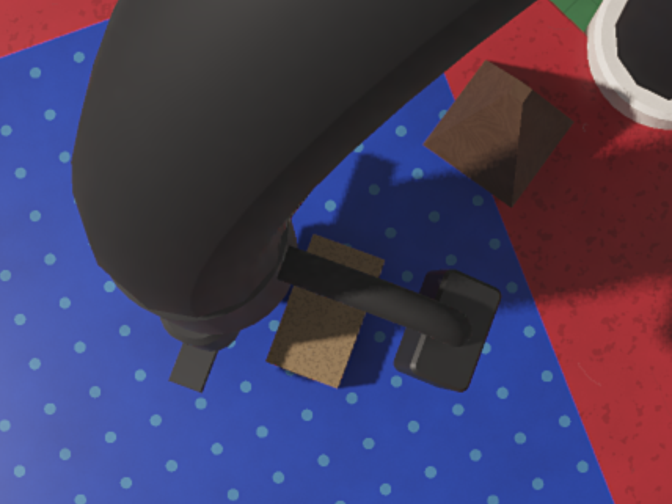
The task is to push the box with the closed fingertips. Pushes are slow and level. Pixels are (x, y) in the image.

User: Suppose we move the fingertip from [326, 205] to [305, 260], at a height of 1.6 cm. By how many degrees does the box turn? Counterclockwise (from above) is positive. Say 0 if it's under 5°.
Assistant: 12
